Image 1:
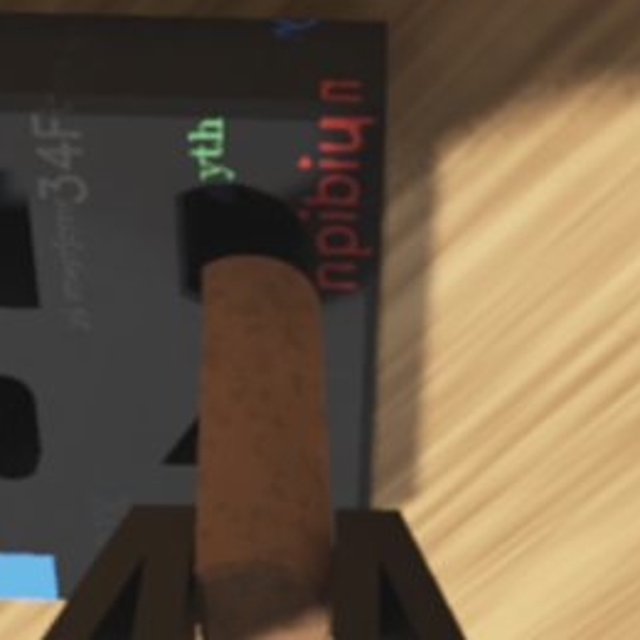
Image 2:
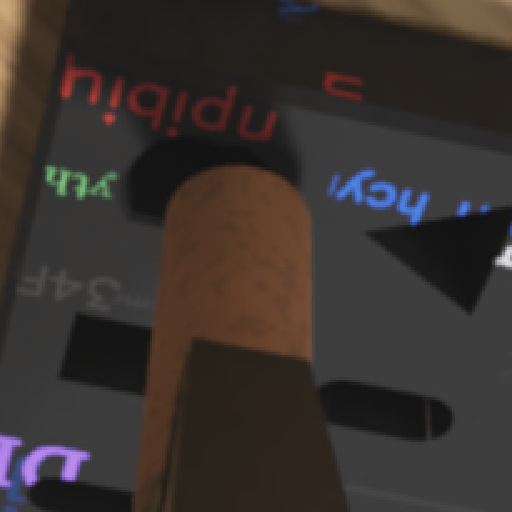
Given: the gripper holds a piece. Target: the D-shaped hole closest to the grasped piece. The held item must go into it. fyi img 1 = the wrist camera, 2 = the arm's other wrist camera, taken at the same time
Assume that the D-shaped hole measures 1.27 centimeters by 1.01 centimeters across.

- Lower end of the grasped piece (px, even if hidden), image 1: [247, 306]
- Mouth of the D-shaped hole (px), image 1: [229, 247]
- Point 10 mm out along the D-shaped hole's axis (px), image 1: [219, 328]
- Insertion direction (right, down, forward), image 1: [0.05, -0.60, 0.80]
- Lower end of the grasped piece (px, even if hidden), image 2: [238, 219]
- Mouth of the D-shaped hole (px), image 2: [199, 196]
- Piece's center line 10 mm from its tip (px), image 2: [233, 300]
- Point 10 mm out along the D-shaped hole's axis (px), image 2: [191, 280]
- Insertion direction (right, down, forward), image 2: [0.05, -0.60, 0.80]
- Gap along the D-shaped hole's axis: 3.8 mm
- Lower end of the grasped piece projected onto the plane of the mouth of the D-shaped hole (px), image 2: [240, 189]
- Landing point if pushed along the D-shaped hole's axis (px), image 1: [250, 276]
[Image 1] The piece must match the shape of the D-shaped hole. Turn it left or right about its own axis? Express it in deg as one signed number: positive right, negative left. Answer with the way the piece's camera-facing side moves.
1
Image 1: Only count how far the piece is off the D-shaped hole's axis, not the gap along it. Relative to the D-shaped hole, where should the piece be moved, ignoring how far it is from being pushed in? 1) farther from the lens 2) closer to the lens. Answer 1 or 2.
2
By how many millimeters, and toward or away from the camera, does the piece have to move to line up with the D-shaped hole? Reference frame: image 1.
2.9 mm toward the camera.
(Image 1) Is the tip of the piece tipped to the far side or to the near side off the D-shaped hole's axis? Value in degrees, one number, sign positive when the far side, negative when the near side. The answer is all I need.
1
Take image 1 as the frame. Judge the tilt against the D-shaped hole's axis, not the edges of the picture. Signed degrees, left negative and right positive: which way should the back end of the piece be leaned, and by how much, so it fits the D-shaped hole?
-4°
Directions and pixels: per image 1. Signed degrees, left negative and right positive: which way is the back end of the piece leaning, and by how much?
+4°
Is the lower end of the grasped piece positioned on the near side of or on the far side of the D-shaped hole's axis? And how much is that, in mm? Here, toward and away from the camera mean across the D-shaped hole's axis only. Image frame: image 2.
Near side, 1.2 mm
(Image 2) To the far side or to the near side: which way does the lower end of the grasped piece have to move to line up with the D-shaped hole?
Far side
